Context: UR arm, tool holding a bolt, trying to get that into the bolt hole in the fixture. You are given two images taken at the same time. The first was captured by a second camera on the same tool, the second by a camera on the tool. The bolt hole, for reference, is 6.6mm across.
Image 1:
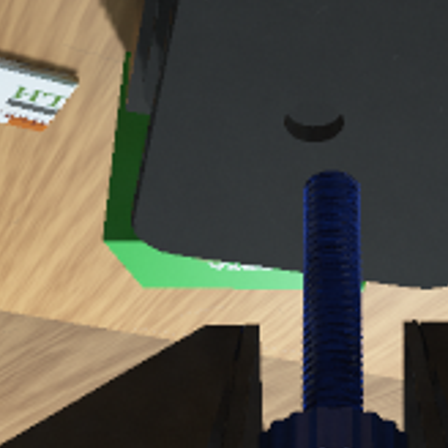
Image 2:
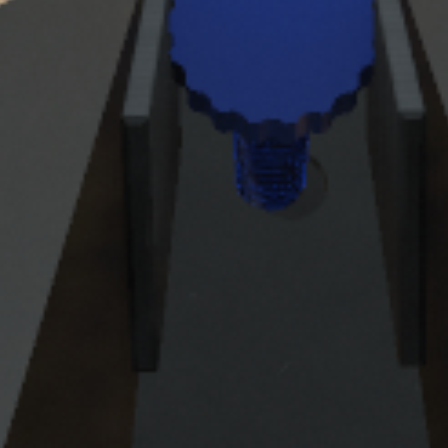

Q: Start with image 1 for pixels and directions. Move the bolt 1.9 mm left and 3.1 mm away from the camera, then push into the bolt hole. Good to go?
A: Yes. It's already straight, so go ahead.
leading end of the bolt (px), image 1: [331, 187]
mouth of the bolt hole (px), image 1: [314, 122]
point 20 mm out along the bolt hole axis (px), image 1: [313, 266]
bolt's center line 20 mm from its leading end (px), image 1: [332, 345]
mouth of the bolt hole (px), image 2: [290, 184]
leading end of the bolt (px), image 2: [270, 178]
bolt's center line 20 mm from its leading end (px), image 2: [271, 100]
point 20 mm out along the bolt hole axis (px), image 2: [294, 112]
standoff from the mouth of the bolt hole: 12.0 mm
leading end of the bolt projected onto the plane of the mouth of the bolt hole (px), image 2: [269, 217]
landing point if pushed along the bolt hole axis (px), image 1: [331, 103]
